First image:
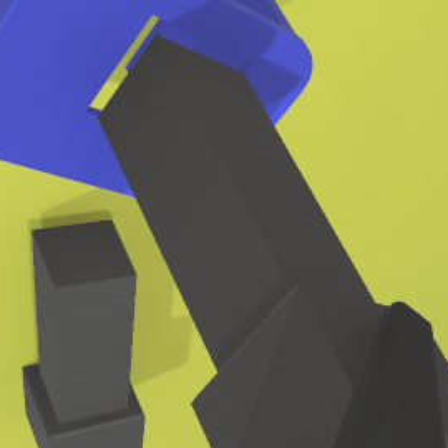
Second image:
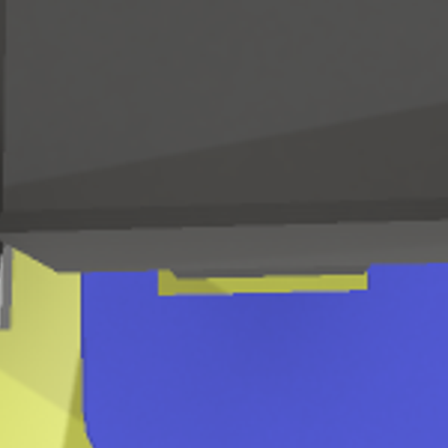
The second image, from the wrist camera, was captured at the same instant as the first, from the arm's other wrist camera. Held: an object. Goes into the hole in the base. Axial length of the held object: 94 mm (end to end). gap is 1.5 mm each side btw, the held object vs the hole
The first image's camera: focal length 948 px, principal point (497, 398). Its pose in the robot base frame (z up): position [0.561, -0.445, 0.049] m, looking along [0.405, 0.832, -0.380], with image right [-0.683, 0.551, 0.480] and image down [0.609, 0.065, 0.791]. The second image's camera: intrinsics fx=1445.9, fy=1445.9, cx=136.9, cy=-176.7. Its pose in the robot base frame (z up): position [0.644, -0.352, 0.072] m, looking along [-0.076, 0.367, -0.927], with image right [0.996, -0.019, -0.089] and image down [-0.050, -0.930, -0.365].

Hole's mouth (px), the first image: (171, 86)
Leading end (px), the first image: (172, 95)
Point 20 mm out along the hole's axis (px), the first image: (208, 157)
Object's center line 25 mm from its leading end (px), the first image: (219, 184)
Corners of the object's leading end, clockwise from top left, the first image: (155, 33), (244, 73), (187, 148), (97, 117)
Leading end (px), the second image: (265, 181)
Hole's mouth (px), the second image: (257, 184)
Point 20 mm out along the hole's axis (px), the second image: (255, 159)
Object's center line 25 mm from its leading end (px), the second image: (263, 147)
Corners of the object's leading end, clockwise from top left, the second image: (172, 94), (350, 87), (364, 274), (177, 279)
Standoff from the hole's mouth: 0.001 m
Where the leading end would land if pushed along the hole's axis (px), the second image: (265, 183)
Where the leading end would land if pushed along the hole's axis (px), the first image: (169, 90)
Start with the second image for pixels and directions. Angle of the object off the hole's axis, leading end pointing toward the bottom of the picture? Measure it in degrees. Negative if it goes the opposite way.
0
